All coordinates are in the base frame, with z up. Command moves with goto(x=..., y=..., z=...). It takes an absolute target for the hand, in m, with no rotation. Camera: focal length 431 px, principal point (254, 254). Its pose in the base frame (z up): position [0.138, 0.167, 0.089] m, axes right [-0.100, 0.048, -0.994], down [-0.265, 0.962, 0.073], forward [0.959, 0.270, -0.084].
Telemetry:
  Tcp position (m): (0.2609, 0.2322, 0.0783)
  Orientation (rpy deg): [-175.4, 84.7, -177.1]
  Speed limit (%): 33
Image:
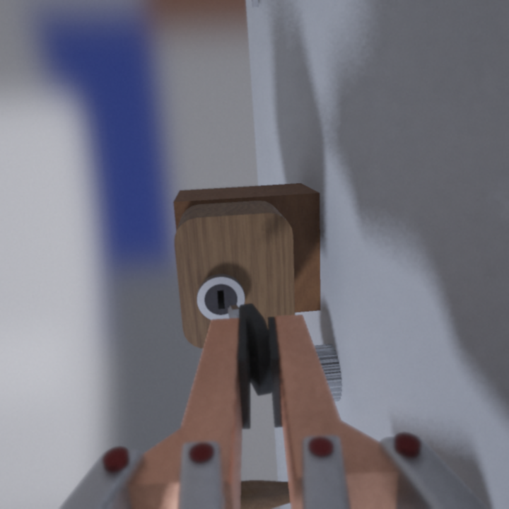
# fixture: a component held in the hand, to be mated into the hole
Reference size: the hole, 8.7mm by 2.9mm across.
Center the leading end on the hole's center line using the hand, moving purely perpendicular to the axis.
goto(x=0.2609, y=0.2340, z=0.0821)
